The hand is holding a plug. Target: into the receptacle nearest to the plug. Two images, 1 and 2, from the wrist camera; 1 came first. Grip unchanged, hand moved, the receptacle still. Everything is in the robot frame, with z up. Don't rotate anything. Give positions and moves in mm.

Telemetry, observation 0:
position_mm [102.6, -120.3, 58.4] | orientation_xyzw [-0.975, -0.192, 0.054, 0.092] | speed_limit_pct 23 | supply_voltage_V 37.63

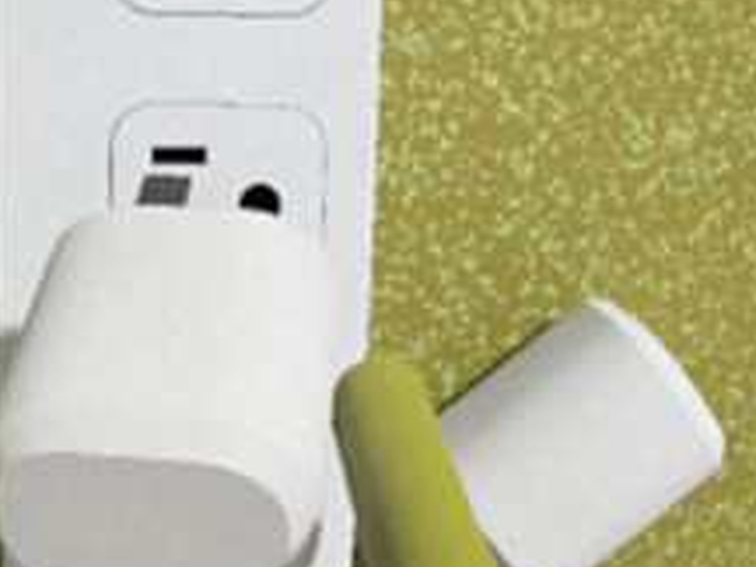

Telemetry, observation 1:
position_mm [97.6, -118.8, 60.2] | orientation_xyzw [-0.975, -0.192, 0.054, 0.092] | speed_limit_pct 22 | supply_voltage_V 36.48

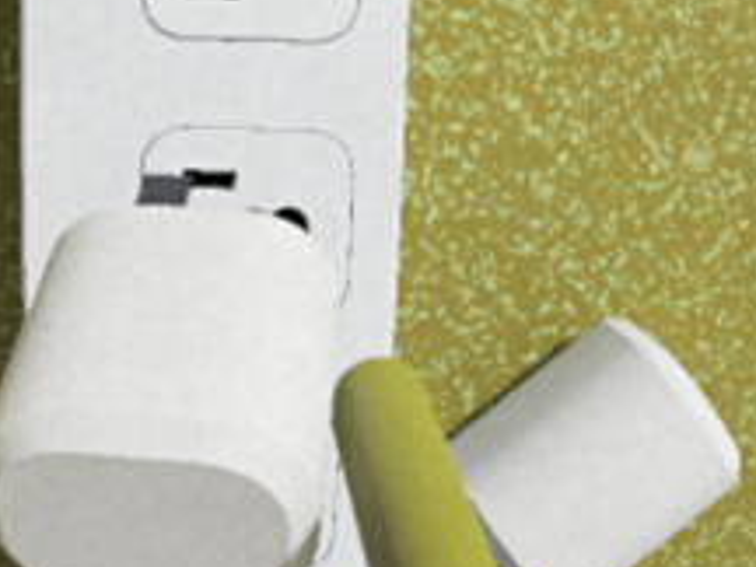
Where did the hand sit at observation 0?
[102.6, -120.3, 58.4]
